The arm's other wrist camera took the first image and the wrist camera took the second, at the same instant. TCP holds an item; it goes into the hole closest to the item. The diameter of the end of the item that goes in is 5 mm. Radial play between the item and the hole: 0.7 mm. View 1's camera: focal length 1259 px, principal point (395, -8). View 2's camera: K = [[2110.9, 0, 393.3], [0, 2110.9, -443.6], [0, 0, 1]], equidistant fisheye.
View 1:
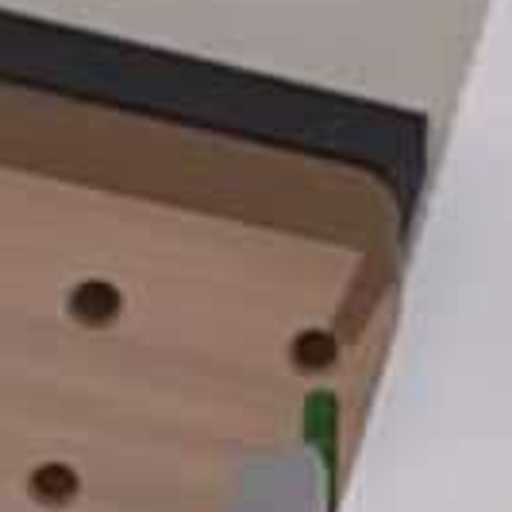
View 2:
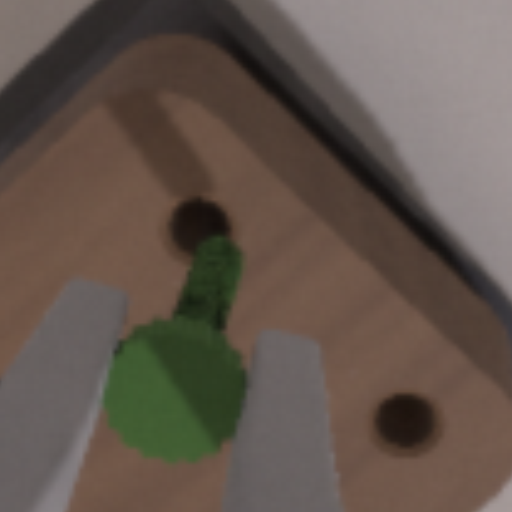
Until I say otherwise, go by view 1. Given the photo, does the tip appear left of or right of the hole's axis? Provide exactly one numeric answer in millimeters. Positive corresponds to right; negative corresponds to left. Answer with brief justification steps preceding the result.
Tip at (321, 403), hole at (315, 352)
Gap along the axis ≈ 7.4 mm
Pushed straight in, it lands at (323, 369)
Its miss has a component of 8.6 px right
Scale that way ≈ 7.4 px/mm
Offset = 8.6 / 7.4 = 1.2 mm
=> 1.2
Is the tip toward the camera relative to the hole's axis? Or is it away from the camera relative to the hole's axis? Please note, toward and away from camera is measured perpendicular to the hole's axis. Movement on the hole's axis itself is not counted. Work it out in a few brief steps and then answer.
View 1: tip at (321, 403), hole at (315, 352)
View 2: tip at (220, 259), hole at (198, 230)
Let g be the gap along the axis, d the offset away from view 1's camera, and s the offset to the right in view 1
s ≈ 1.2 mm
In view 1 it looks 6.3 mm out along the axis: 0.57 g + 0.82 d = 6.3
In view 2 it looks 2.8 mm across the axis (right is positive): 0.94 d + 0.33 s = 2.8
Solving: g = 7.4 mm, d = 2.6 mm
=> away
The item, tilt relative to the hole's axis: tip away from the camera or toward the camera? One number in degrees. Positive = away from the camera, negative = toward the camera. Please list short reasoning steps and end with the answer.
If it were straight, the item would be seen about 36° from end-on
It's seen about 35° from end-on
Its back end leans 36 - 35 = 1° toward the camera, so its tip points away from the camera
=> 1
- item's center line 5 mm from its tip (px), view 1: (319, 427)
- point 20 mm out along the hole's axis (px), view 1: (309, 451)
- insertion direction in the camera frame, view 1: [-0.02, -0.32, 0.95]
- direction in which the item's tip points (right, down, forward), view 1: [-0.02, -0.28, 0.96]
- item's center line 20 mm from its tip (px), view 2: (195, 331)
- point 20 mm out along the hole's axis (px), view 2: (179, 299)
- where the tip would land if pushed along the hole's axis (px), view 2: (225, 235)
